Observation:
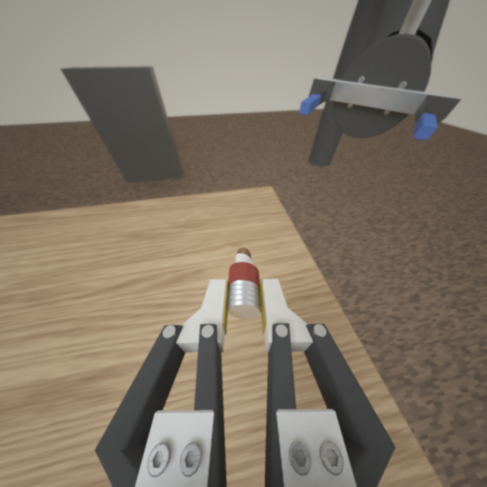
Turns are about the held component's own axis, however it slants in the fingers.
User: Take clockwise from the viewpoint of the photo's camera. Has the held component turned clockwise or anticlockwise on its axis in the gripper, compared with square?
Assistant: anticlockwise
